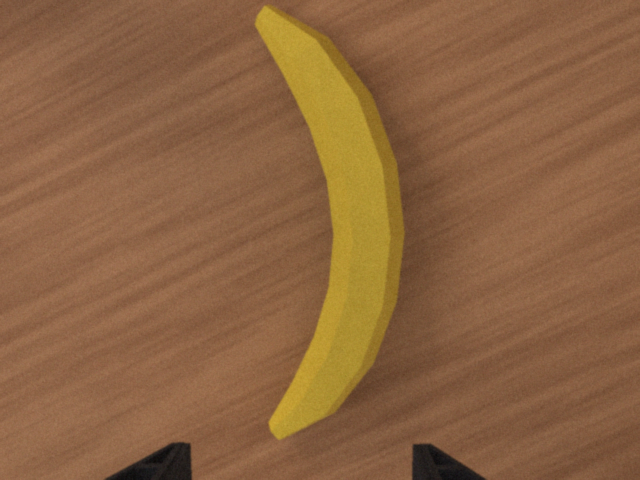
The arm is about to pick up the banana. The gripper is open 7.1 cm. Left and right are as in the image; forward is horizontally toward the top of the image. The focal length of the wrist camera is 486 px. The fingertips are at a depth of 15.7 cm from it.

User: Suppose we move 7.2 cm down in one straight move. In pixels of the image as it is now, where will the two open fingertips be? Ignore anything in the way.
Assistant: (235, 377) and (386, 377)

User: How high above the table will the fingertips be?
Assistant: -0.7 cm

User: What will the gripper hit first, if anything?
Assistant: The table
